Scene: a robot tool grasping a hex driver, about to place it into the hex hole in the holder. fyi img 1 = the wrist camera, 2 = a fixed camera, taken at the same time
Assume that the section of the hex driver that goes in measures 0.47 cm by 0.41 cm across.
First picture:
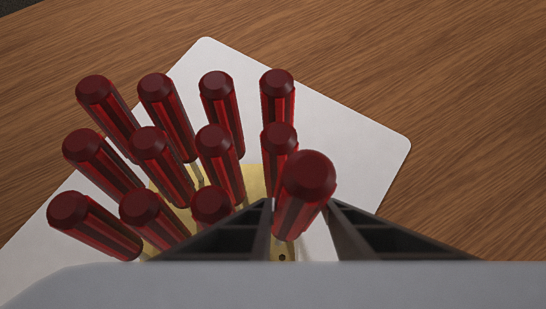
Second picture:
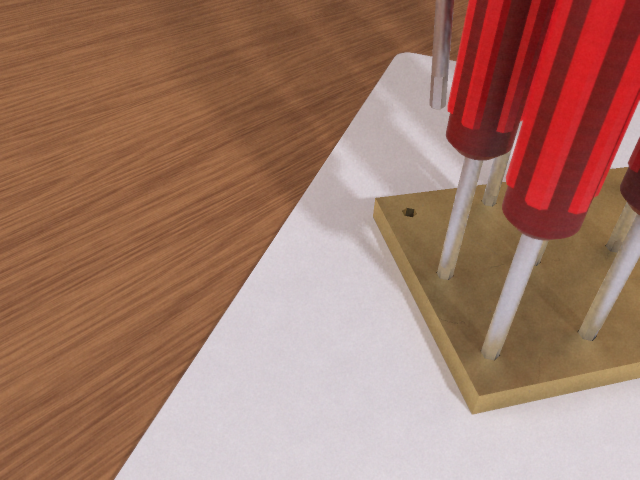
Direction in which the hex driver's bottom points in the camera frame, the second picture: [0.05, 0.78, 0.63]
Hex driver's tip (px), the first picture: (278, 242)
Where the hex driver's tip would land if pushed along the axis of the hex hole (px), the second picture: (417, 213)
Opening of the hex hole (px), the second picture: (409, 212)
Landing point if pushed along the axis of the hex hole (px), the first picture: (278, 256)
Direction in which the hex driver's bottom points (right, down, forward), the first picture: [-0.08, 0.38, 0.92]
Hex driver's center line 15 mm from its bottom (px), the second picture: (441, 56)
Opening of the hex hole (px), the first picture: (282, 257)
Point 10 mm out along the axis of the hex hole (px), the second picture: (413, 188)
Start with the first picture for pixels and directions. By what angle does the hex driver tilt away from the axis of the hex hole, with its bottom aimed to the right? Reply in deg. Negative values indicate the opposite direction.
-5
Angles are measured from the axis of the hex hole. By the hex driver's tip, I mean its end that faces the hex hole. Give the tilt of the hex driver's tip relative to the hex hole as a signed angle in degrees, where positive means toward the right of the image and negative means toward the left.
-5°
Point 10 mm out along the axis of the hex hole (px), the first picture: (282, 254)
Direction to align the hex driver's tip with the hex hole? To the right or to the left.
Right
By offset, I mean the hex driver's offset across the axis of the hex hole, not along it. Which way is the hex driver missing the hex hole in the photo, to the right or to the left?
It's missing it to the left.
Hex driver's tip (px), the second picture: (437, 106)
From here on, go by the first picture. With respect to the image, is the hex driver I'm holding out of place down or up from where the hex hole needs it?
up
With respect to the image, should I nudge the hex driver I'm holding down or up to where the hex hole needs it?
down
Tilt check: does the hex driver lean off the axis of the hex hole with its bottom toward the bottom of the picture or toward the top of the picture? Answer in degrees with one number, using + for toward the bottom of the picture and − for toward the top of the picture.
-4
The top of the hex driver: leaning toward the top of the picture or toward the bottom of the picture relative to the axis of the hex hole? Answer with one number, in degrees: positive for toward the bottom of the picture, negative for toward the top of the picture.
4
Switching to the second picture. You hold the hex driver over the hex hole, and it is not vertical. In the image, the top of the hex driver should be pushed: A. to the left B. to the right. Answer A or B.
B
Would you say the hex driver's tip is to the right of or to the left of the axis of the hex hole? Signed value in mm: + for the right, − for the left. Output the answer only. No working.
3
